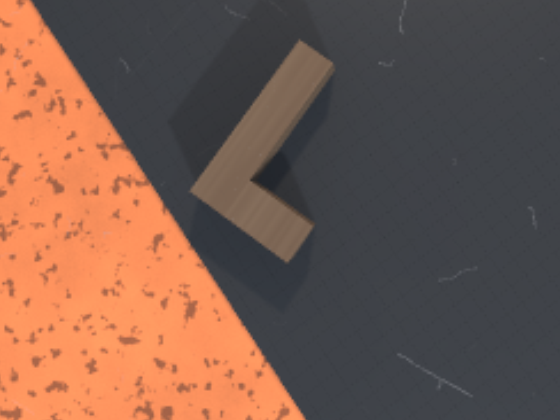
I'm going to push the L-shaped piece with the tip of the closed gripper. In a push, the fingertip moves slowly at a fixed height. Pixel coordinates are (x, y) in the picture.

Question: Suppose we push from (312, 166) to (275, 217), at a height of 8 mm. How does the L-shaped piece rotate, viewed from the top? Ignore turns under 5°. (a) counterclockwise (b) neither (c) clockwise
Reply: c

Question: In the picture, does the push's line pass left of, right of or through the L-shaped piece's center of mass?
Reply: Right of it

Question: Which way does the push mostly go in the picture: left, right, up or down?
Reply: down
